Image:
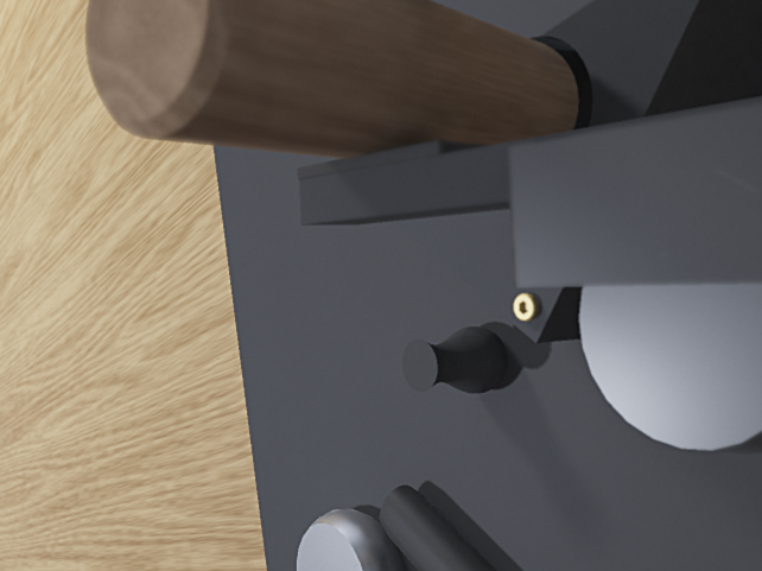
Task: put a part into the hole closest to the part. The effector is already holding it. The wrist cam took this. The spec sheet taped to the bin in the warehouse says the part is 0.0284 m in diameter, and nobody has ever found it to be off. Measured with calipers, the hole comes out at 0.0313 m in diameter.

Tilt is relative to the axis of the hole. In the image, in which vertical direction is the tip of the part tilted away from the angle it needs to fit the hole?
Down

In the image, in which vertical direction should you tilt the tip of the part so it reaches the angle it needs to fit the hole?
Up

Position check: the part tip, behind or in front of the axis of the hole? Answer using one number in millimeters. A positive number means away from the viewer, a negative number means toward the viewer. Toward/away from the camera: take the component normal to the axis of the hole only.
-0.6

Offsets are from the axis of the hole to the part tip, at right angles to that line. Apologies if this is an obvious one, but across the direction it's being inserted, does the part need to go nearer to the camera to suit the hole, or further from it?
further

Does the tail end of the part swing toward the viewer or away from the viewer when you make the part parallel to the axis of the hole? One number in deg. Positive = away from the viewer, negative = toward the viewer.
13.1

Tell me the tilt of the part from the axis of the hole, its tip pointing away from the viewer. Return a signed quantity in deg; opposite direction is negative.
13.1
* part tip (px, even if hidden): (518, 109)
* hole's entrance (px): (531, 109)
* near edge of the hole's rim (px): (590, 119)
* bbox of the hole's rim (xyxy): [479, 36, 592, 181]
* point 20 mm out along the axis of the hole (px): (465, 97)
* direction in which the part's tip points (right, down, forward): [0.64, 0.00, 0.77]
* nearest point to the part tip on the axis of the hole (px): (517, 106)
